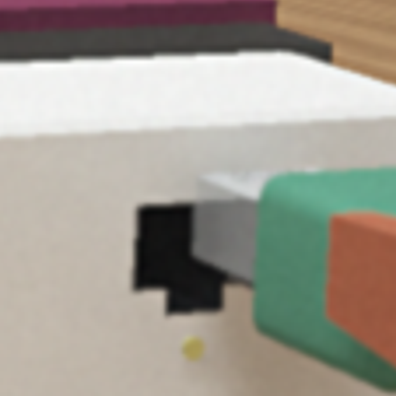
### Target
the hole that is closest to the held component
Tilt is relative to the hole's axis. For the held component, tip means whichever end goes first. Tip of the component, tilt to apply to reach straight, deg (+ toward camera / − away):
3.0°
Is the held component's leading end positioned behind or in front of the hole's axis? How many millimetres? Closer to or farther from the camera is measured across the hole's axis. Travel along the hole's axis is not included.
2.2 mm behind
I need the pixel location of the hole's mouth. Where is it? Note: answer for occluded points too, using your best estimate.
[198, 244]
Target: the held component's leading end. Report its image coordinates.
[256, 210]
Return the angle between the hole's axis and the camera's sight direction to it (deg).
34.1
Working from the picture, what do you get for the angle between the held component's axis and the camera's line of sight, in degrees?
31.6
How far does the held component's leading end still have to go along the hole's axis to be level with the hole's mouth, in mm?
2.9 mm
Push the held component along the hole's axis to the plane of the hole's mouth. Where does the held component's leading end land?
[237, 203]
